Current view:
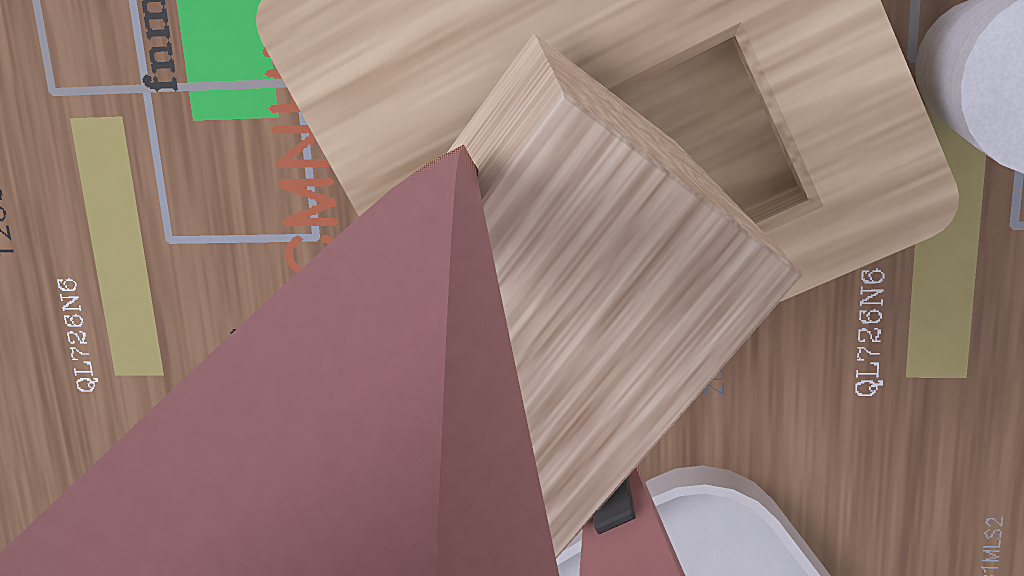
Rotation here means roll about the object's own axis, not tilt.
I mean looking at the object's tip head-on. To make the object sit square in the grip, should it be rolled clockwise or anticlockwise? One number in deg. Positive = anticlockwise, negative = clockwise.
+25.6
